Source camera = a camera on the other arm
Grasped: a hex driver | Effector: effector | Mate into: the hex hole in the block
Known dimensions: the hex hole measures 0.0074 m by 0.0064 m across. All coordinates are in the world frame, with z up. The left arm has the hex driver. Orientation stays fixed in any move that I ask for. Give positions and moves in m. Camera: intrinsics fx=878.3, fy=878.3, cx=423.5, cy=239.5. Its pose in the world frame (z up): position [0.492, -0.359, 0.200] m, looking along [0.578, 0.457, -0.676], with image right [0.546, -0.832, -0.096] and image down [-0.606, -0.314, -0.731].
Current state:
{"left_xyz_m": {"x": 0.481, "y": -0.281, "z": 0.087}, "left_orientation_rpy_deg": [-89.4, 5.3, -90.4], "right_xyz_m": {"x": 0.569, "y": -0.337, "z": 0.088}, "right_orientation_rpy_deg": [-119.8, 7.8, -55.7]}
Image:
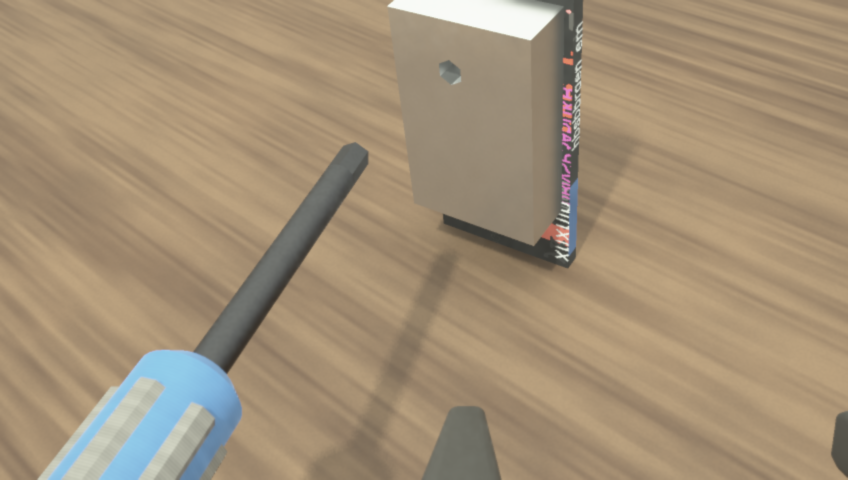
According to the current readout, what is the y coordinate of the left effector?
-0.281 m
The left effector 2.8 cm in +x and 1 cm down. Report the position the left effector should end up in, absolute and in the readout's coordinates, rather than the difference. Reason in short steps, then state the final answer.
Now at {"x": 0.481, "y": -0.281, "z": 0.087}
Move by {"x": 0.028, "y": 0.000, "z": -0.010}
x: 0.481 + 0.028 = 0.509
y: -0.281 + 0.000 = -0.281
z: 0.087 - 0.010 = 0.077
Answer: {"x": 0.509, "y": -0.281, "z": 0.077}
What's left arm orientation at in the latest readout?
[-89.4, 5.3, -90.4]
